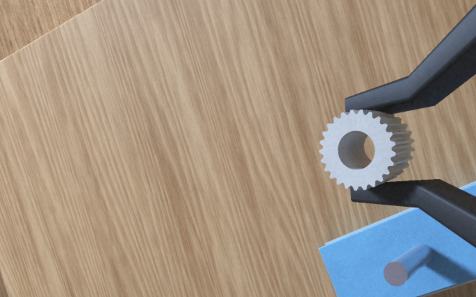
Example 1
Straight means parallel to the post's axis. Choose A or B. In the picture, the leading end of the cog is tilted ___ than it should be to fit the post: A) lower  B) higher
B
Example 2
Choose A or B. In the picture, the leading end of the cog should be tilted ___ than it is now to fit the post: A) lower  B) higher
A
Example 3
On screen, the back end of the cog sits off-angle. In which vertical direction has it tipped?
Down
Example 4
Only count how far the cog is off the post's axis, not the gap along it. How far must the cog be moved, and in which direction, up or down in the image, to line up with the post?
42 mm down
